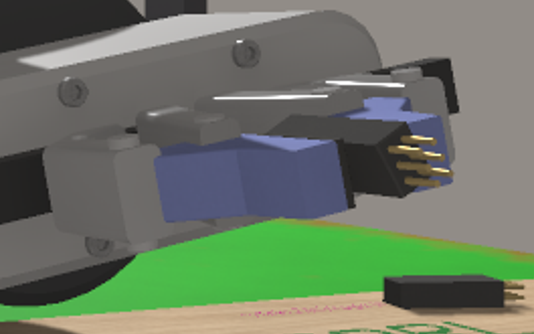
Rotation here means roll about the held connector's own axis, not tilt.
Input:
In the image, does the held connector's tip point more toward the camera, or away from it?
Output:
Toward
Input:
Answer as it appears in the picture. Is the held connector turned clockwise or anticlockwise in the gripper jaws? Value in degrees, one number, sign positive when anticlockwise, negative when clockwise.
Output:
+21
